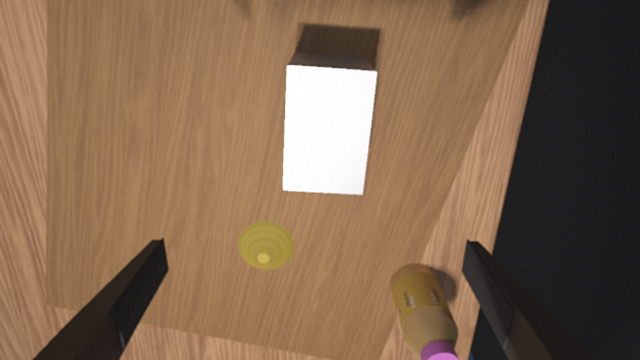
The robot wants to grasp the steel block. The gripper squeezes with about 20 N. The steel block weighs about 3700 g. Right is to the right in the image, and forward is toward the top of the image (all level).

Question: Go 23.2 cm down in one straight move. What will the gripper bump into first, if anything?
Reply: Nothing
